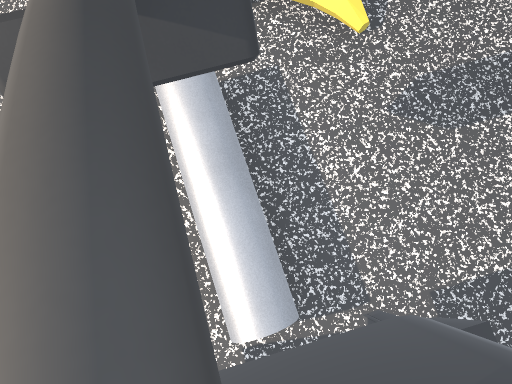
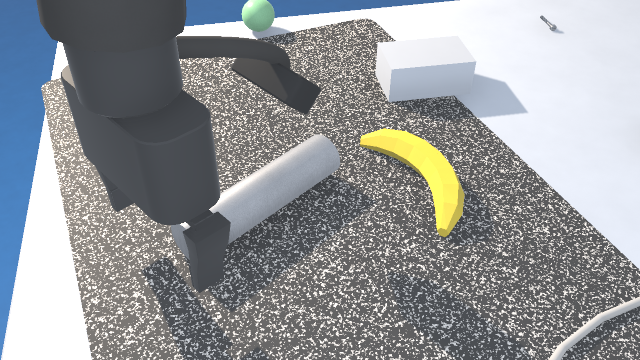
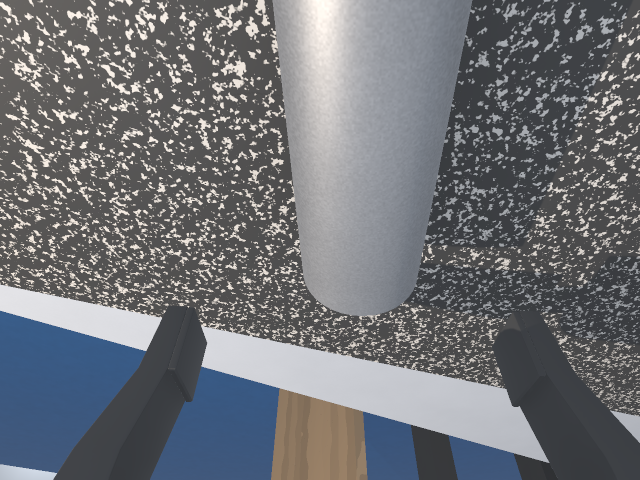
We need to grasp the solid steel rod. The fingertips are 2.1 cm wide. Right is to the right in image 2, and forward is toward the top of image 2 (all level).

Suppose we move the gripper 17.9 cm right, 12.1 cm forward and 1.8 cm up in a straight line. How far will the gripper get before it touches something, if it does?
All the way
